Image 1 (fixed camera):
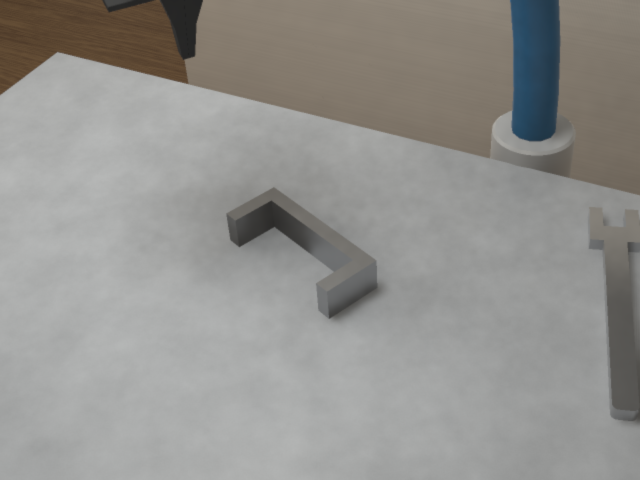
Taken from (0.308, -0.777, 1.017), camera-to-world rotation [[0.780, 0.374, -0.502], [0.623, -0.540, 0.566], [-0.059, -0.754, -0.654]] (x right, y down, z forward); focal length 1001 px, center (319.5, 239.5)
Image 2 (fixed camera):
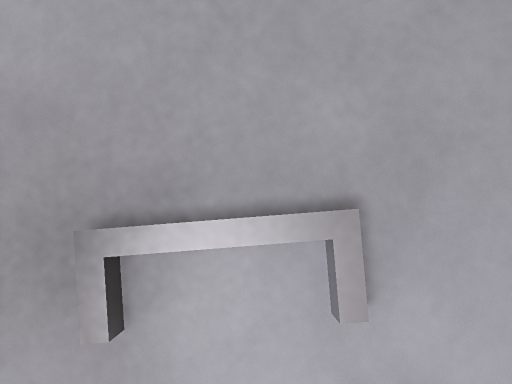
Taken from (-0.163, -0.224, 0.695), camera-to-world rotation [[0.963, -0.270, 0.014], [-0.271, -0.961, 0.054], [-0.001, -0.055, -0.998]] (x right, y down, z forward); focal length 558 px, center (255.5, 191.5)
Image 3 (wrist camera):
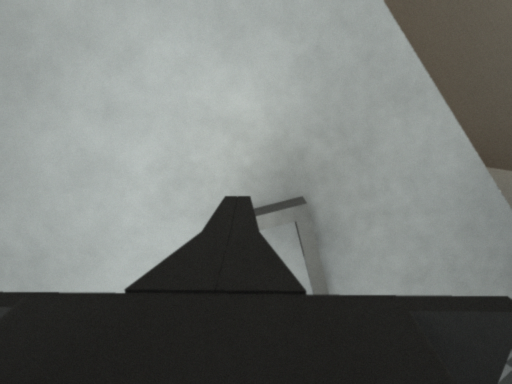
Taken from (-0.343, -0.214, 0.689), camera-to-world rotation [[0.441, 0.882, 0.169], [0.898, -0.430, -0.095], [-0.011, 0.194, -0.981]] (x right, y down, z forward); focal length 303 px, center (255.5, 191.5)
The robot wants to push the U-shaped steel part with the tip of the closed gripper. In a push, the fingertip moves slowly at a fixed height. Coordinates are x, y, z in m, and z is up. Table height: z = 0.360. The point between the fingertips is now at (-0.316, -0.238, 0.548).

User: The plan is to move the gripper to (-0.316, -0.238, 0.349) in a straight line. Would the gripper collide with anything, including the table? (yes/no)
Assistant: yes
